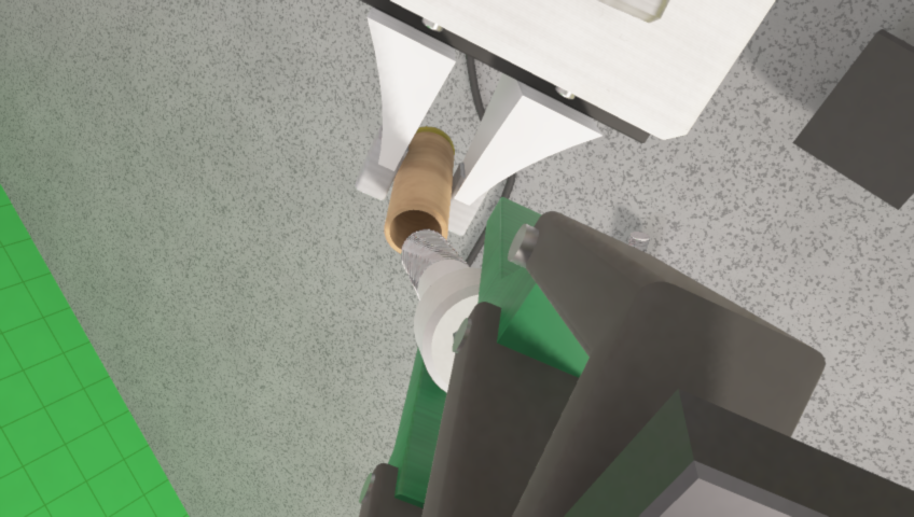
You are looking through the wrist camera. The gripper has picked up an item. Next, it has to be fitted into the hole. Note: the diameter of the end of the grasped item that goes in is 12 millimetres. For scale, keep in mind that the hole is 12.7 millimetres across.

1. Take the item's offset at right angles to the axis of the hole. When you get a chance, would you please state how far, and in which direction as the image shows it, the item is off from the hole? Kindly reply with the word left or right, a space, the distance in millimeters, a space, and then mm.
right 3.0 mm
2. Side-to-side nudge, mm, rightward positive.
-3.0 mm
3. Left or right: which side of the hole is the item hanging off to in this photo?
right
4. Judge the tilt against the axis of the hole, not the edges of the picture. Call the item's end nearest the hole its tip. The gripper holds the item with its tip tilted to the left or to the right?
The tip is tilted to the left.
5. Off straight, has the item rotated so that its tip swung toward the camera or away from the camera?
Away from the camera
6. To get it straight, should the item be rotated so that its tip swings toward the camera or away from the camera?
Toward the camera
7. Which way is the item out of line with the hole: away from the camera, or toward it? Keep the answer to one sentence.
It is out of line away from the camera.
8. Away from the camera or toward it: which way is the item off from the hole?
away
